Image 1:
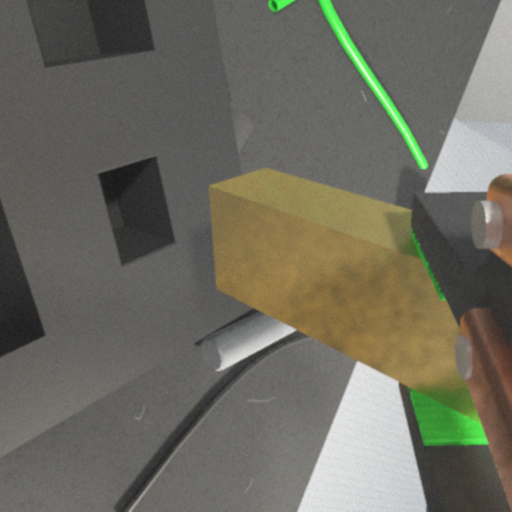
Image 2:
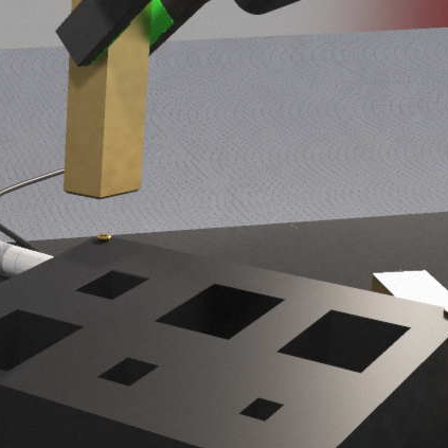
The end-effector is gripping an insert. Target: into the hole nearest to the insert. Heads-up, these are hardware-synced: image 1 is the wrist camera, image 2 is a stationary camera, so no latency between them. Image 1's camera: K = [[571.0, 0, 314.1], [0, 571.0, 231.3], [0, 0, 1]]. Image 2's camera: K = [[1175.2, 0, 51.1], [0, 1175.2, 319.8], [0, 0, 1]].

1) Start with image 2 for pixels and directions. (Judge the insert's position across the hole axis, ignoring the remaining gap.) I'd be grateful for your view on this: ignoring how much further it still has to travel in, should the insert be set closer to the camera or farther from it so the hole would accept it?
closer

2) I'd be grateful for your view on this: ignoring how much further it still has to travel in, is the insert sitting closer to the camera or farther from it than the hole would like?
farther

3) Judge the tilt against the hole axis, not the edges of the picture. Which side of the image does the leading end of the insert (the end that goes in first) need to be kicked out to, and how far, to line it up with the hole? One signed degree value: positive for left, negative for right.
-3°

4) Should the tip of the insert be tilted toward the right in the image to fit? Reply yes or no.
yes

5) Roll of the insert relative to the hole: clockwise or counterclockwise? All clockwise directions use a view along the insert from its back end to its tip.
clockwise

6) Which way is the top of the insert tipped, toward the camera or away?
away

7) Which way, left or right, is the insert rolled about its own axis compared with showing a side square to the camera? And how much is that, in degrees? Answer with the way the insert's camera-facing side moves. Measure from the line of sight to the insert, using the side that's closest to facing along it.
36° left

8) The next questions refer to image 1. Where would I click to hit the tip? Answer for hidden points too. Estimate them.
(237, 226)

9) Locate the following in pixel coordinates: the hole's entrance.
(140, 210)

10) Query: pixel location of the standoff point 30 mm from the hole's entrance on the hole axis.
(206, 227)

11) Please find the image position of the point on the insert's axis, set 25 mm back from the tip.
(315, 257)

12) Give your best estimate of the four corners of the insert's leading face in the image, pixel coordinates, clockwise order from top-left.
(209, 188), (258, 172), (262, 259), (216, 281)

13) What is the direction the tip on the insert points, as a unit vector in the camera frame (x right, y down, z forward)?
[-0.75, -0.27, 0.60]

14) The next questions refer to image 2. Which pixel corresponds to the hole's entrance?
(111, 284)

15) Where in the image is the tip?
(102, 192)

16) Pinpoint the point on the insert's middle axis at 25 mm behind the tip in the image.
(105, 127)

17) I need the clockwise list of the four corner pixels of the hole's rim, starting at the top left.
(73, 289), (111, 269), (148, 278), (111, 299)

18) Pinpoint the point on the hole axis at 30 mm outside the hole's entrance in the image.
(111, 211)

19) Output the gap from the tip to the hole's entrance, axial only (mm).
37.1

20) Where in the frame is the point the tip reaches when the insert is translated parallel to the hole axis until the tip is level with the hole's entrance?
(102, 281)

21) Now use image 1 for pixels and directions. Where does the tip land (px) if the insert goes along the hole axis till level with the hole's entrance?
(153, 205)

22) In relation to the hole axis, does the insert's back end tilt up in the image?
no

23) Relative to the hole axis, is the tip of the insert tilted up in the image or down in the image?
up

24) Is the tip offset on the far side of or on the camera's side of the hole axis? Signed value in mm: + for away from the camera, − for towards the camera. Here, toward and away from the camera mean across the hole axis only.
3.6

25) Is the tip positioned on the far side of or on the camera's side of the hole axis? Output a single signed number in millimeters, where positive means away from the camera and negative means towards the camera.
3.6

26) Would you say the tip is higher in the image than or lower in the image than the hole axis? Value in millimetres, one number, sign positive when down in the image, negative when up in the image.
-2.2
